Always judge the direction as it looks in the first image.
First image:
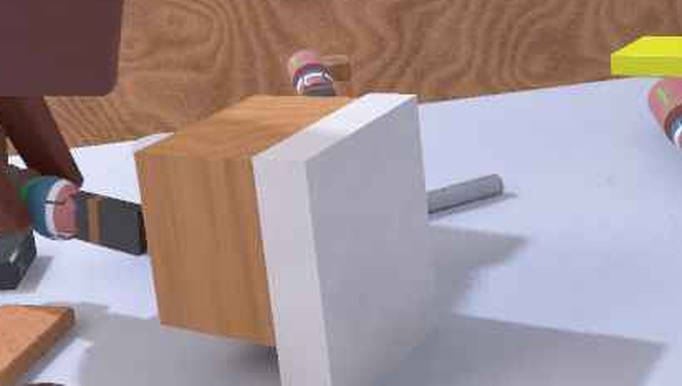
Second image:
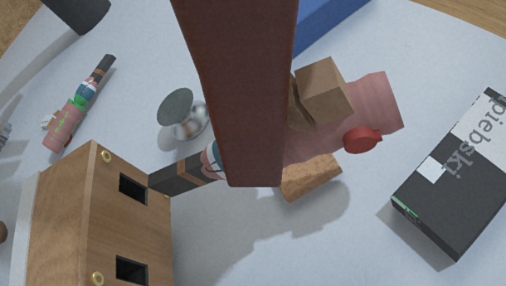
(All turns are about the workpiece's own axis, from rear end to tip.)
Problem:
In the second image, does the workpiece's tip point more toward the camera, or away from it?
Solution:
Away
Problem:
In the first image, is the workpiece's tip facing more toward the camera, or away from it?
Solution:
Toward
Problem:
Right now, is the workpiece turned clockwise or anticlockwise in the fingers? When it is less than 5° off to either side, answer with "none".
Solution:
Clockwise
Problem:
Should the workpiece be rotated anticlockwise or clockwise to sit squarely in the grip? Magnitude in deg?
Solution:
14° anticlockwise
